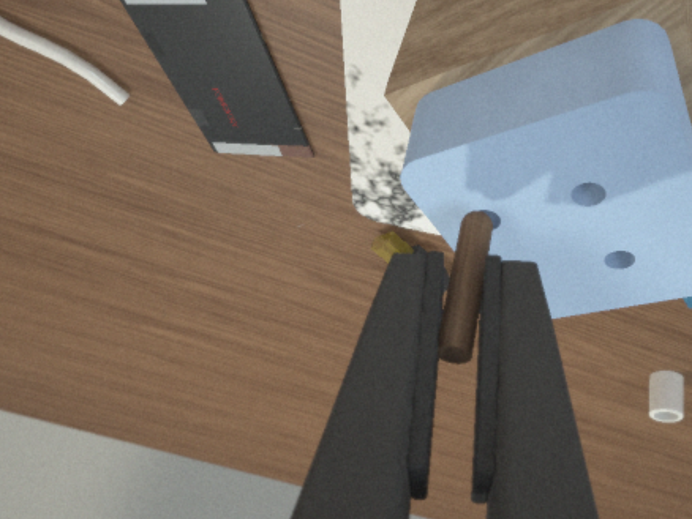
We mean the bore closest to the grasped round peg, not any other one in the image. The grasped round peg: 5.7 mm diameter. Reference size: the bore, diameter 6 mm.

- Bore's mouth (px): (485, 220)
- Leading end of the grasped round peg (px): (478, 214)
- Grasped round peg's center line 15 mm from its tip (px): (466, 283)
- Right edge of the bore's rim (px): (500, 222)
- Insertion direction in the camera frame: [0.11, -0.84, 0.54]
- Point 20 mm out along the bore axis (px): (474, 310)
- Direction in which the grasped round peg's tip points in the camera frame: [0.15, -0.83, 0.53]
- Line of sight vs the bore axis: 50 deg
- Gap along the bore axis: 3.1 mm
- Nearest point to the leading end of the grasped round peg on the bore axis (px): (483, 233)
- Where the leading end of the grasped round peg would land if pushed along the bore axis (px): (480, 201)

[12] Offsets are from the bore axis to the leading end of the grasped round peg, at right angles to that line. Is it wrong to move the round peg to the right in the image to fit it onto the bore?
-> No

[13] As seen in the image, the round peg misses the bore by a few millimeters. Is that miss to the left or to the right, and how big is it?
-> To the left, 1.3 mm

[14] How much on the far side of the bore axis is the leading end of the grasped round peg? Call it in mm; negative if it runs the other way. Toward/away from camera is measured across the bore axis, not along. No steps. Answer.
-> -5.1

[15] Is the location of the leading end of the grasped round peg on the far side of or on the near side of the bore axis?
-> Near side
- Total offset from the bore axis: 5.2 mm
